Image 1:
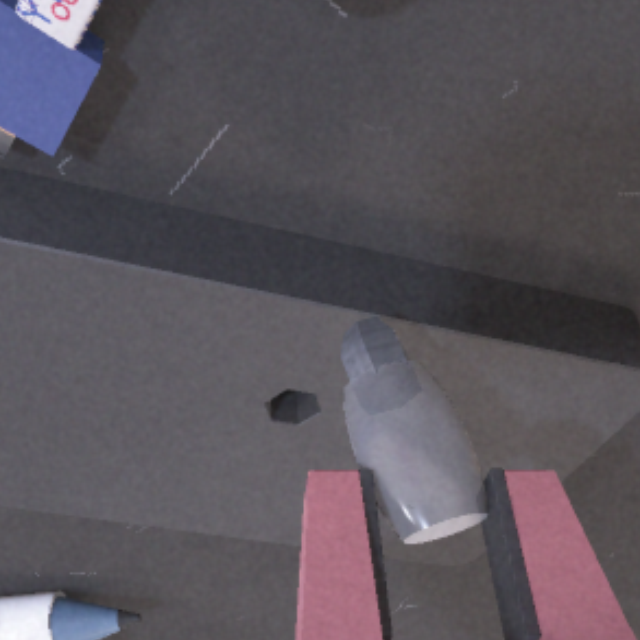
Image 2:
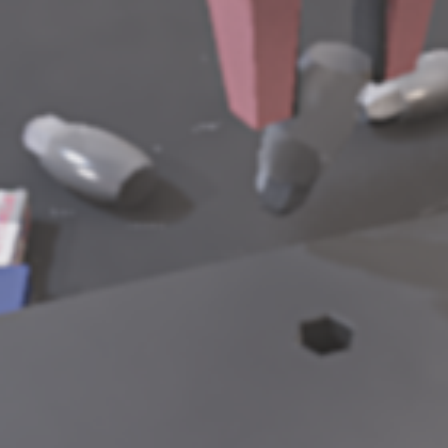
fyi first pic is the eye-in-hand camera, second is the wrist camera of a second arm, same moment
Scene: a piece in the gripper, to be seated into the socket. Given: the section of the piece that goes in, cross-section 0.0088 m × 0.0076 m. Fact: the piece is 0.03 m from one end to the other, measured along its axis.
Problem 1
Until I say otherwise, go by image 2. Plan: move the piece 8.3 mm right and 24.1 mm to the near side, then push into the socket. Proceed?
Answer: No. Swing the piece's rear end 20.1° left, pivoting on its tip. Twist it 14.9° clockwise, as seen from its rear end. Then make that move, and slide it straight in.
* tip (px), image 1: [362, 329]
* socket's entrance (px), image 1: [293, 408]
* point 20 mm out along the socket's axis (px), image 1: [299, 511]
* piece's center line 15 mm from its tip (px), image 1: [402, 425]
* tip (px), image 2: [273, 206]
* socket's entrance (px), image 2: [325, 334]
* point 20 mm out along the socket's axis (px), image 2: [328, 229]
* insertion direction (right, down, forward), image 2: [0.03, 0.70, 0.71]
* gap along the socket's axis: 6.3 mm
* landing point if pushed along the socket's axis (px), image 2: [274, 237]
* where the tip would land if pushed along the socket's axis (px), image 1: [358, 296]
